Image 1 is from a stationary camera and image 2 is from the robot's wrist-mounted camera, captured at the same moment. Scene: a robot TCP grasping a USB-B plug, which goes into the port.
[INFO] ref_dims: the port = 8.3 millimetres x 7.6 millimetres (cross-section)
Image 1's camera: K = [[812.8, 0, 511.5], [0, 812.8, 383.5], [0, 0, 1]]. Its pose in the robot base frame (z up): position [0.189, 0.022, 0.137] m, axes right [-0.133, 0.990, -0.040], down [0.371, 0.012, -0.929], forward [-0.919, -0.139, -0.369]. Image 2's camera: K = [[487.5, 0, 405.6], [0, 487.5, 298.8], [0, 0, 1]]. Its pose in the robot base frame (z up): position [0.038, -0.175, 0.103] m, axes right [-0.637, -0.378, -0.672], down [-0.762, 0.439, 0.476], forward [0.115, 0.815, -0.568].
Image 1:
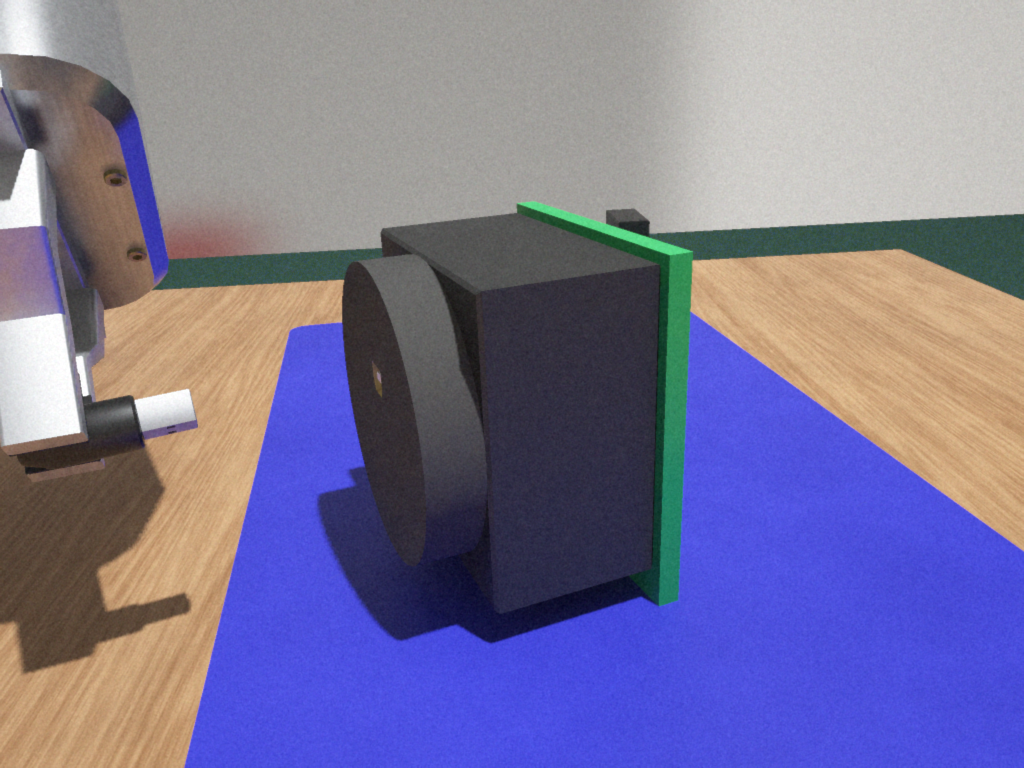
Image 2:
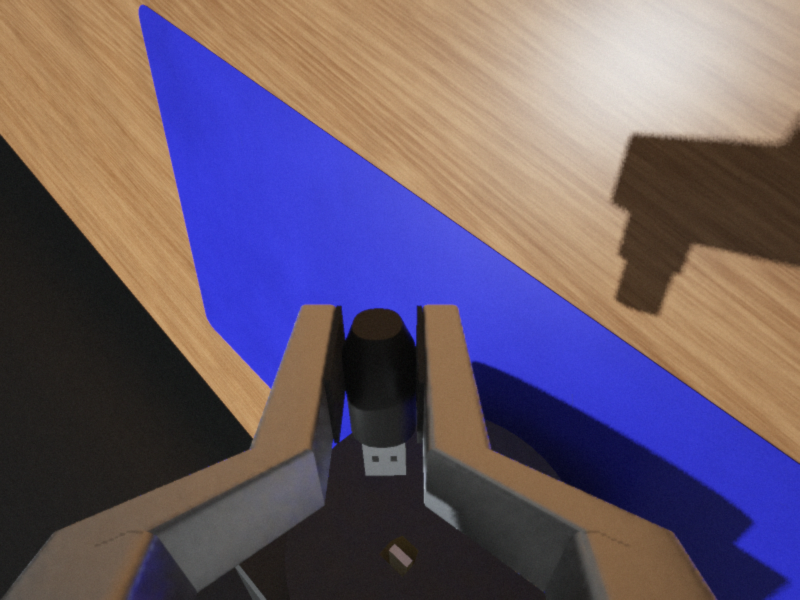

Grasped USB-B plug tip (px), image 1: [194, 409]
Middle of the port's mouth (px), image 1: [377, 379]
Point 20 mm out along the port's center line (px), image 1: [298, 394]
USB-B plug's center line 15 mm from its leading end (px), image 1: [125, 424]
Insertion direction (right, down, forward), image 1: [0.92, -0.18, 0.35]
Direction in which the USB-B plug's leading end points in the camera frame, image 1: [0.90, -0.22, 0.38]
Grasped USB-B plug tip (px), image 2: [386, 460]
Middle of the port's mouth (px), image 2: [400, 554]
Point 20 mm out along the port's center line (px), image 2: [400, 517]
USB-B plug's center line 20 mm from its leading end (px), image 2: [381, 393]
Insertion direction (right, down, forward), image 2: [0.00, 0.77, 0.64]
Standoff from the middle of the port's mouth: 44 mm
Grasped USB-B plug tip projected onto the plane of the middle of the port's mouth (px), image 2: [390, 553]
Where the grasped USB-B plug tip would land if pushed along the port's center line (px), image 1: [378, 376]

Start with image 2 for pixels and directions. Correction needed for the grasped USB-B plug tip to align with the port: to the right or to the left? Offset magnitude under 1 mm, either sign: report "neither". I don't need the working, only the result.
Right

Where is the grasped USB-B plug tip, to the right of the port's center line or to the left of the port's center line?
Left

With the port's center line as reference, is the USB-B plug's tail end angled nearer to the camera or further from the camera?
Further

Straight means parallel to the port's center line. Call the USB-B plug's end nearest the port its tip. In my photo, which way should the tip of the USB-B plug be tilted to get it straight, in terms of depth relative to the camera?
Away from the camera

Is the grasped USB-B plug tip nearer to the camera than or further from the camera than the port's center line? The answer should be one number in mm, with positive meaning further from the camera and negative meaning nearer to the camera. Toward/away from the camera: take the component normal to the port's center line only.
0

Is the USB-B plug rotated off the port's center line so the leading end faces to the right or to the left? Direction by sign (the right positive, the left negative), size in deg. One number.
0.8

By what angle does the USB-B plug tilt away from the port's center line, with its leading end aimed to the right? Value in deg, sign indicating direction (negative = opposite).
0.8

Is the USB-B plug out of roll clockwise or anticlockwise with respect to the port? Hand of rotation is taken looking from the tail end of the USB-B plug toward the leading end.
Anticlockwise
